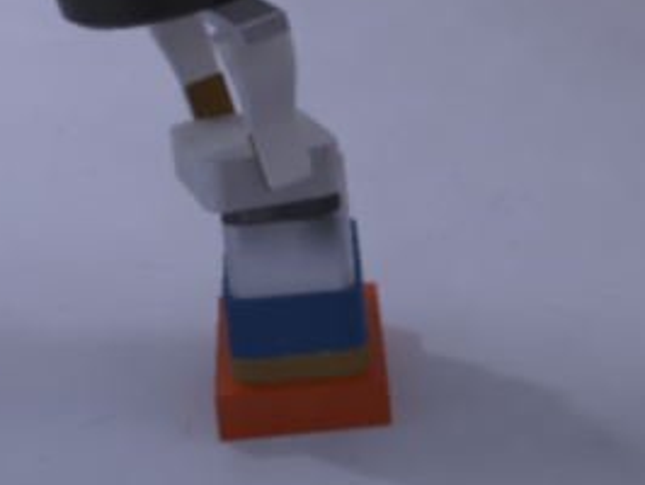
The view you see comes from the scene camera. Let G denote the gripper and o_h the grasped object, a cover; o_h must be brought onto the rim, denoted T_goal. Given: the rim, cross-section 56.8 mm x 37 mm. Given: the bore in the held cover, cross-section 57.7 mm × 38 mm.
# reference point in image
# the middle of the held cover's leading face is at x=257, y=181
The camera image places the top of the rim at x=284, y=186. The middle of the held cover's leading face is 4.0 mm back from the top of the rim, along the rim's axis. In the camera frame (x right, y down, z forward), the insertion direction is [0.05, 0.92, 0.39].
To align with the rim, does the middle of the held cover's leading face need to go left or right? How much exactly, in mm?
7.9 mm right
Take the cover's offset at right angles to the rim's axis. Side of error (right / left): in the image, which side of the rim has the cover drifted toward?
Left
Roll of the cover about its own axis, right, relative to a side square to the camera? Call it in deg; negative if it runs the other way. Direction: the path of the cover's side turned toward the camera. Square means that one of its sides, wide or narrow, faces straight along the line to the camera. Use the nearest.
10.5
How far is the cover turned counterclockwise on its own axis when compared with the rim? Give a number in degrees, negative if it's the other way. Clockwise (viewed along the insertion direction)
13.2
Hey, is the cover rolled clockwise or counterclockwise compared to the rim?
Counterclockwise
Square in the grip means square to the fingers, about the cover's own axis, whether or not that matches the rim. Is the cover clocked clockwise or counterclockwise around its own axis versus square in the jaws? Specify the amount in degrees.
5.7° clockwise
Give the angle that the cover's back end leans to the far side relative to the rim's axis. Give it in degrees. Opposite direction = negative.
7.2
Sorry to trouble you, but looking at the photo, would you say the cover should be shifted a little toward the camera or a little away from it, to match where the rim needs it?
away
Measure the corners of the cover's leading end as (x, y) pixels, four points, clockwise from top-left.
x=171, y=171, x=299, y=150, x=348, y=192, x=209, y=216
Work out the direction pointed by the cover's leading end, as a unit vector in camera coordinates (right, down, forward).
[0.09, 0.96, 0.27]
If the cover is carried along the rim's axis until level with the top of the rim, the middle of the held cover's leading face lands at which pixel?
x=258, y=194
